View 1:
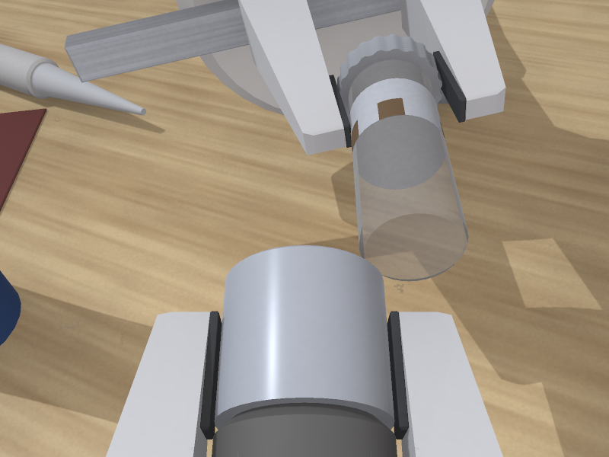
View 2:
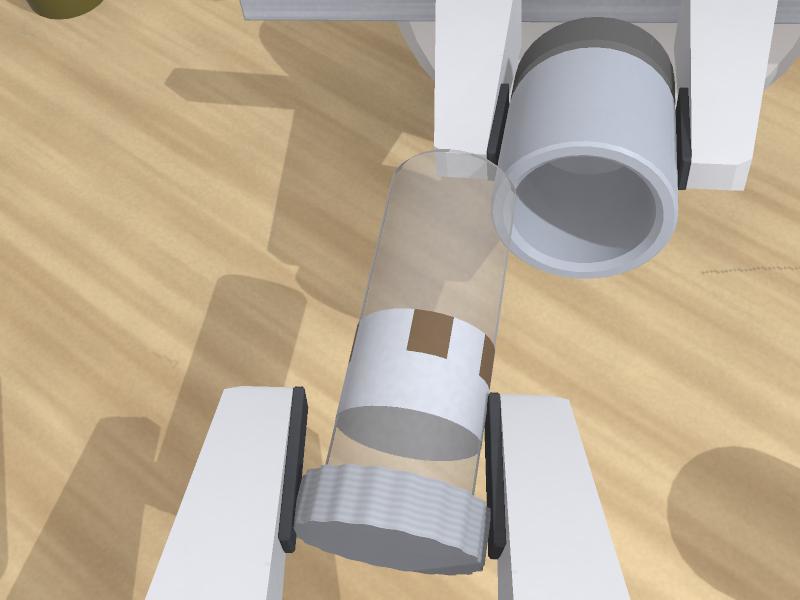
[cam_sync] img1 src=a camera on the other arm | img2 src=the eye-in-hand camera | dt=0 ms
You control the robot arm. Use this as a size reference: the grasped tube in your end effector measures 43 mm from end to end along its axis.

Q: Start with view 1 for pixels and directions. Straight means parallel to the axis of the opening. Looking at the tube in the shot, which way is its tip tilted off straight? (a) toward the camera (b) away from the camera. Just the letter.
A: a

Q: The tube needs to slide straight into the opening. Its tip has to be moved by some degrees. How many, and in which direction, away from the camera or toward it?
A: 13 degrees, away from the camera.

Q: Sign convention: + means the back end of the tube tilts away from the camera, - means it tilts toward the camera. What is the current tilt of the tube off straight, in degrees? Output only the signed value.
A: +13

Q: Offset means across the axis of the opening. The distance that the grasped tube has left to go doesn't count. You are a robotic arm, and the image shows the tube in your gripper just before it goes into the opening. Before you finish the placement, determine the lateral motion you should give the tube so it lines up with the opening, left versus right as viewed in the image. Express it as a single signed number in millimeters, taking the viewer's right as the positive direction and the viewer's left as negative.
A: -15.4 mm

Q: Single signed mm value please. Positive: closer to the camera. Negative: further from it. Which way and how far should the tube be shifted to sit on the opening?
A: -4.5
